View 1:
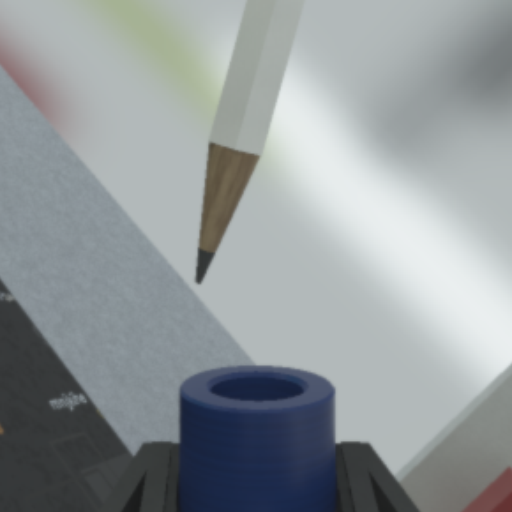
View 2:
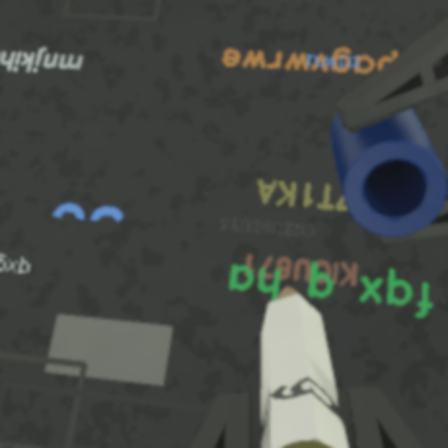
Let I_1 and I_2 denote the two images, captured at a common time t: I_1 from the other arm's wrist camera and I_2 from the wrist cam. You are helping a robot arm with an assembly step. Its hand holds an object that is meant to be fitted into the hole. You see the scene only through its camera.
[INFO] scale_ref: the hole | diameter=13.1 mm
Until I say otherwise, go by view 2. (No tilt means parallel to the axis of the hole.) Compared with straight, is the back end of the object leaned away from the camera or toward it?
Toward the camera

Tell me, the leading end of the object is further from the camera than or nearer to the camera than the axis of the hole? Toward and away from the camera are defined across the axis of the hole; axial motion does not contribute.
Further

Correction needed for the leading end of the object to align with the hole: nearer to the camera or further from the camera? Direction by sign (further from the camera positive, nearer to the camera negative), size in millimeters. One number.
-11.7

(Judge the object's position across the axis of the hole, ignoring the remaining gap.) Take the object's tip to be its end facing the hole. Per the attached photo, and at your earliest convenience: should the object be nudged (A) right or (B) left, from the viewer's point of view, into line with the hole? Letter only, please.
A
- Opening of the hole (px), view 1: (257, 385)
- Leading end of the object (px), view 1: (198, 283)
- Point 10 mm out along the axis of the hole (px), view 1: (257, 313)
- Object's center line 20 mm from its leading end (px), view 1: (228, 171)
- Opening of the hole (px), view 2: (395, 190)
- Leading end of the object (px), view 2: (287, 287)
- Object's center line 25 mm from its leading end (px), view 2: (291, 325)
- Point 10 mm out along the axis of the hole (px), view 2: (403, 211)
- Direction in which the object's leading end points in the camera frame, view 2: [0.01, 0.01, 1.00]
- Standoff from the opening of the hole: 9.8 mm
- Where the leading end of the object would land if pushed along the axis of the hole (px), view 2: (285, 263)
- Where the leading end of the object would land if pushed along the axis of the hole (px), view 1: (197, 340)
